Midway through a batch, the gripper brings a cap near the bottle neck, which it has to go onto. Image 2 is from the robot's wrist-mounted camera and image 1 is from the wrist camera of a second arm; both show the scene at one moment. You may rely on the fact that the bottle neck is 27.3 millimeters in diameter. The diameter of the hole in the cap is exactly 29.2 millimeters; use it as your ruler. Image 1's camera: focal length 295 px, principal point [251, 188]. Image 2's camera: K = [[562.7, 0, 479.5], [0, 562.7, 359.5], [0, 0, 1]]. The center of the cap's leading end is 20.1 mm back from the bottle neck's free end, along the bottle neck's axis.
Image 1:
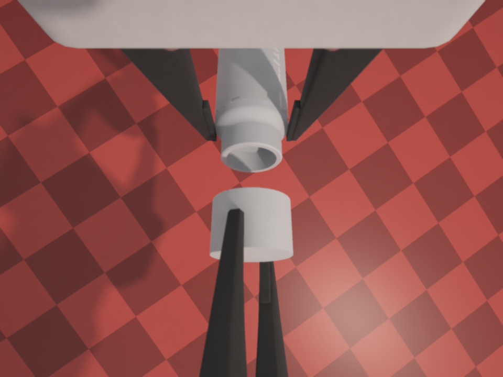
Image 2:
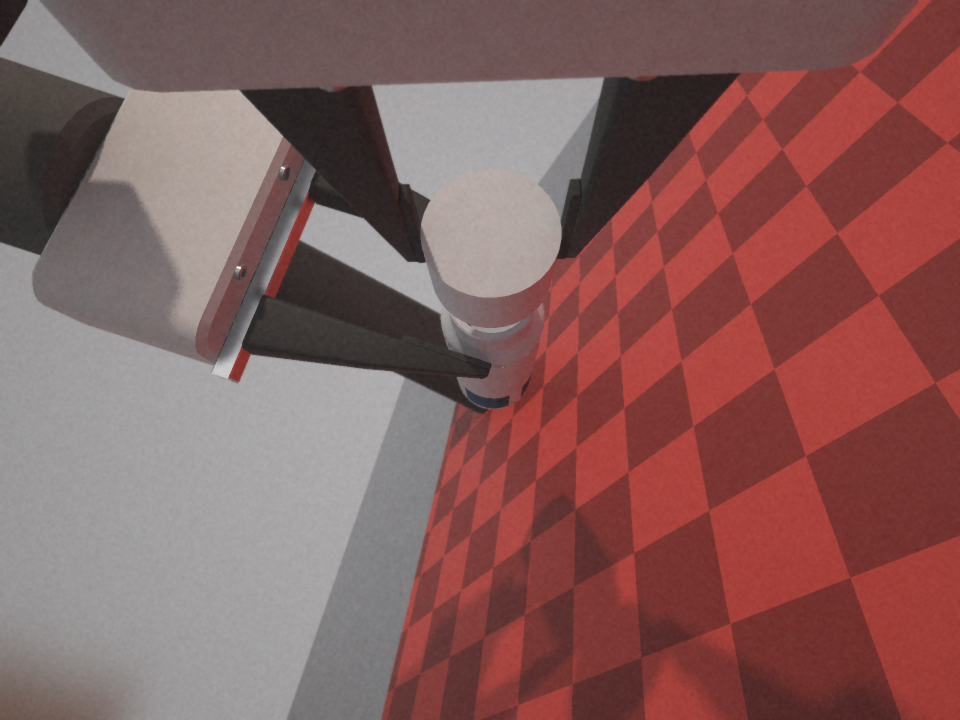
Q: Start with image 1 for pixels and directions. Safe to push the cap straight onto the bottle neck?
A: Yes. It's lined up and straight, so push it straight on.
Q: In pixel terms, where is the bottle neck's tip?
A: [251, 159]
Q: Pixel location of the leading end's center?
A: [251, 201]
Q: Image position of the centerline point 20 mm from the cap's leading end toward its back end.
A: [251, 249]
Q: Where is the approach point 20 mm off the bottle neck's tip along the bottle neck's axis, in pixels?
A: [251, 201]
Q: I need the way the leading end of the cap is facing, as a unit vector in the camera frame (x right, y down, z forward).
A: [0.00, -0.92, 0.39]
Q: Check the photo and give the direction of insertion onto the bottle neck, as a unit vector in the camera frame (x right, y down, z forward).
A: [0.00, -0.92, 0.39]
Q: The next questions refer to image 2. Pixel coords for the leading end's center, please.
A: [491, 270]
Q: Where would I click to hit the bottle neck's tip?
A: [492, 297]
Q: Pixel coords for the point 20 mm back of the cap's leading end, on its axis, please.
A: [490, 236]
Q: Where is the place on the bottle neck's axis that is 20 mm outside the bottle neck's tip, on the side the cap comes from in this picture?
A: [491, 270]
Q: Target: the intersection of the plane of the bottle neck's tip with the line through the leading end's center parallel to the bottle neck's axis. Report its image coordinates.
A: [492, 297]
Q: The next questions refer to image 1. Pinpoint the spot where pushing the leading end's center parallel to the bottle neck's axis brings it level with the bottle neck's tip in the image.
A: [251, 159]
